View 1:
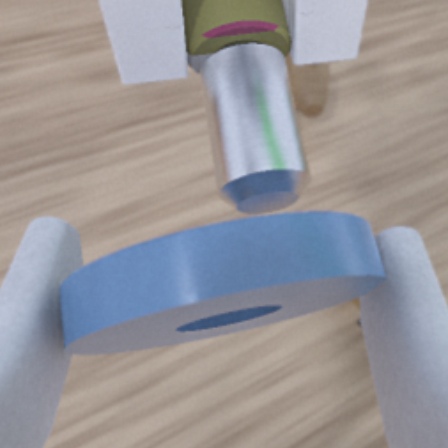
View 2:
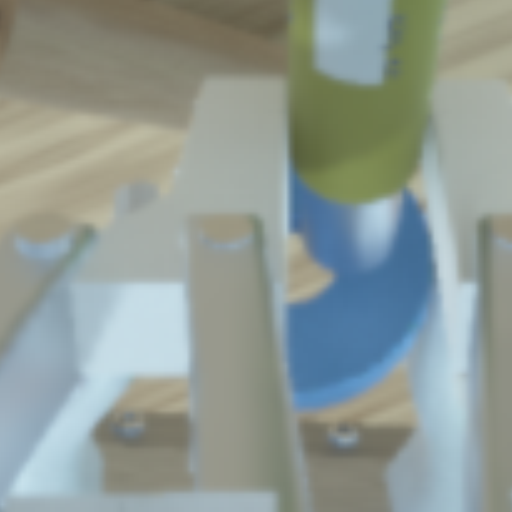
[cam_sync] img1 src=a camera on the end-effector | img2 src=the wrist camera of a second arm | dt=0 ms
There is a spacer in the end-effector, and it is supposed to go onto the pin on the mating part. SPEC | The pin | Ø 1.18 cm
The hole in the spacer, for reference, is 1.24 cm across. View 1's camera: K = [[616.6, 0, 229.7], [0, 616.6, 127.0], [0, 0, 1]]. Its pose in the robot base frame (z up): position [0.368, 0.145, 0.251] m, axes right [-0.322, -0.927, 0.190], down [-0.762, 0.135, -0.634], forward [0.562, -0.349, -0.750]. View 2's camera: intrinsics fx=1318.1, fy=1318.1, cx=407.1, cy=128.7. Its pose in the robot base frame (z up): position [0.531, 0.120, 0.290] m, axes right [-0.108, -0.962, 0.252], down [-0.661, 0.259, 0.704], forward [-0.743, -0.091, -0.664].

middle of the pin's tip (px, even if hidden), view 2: [348, 238]
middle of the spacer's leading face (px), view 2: [291, 257]
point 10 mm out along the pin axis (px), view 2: [345, 273]
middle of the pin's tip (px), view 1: [267, 203]
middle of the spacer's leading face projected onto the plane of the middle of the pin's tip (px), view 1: [210, 212]
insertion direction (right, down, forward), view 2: [0.07, -0.53, -0.85]
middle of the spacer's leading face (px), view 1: [218, 262]
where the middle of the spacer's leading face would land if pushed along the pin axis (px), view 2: [291, 234]
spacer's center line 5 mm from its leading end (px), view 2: [293, 272]
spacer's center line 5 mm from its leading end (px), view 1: [226, 305]
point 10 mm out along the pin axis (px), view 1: [283, 284]

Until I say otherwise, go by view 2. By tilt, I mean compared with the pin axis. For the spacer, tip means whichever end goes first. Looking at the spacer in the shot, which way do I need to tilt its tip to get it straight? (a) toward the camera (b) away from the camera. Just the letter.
b

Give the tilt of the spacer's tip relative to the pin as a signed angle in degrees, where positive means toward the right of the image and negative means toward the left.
-3.1°
